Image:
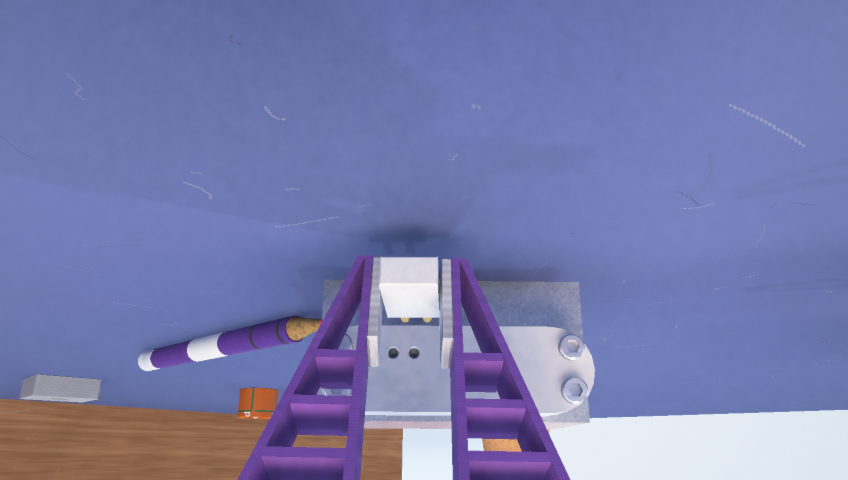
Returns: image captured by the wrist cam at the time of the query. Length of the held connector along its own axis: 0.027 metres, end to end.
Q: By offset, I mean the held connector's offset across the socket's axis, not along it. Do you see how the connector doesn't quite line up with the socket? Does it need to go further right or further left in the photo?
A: It needs to go further left.
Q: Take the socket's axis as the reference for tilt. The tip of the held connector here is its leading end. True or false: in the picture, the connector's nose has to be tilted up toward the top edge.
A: True
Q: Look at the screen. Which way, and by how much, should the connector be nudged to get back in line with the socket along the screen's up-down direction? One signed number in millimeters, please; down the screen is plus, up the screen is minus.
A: +6.1 mm
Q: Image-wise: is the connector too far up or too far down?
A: Too far up
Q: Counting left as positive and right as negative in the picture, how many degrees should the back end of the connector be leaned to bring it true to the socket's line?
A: -3°
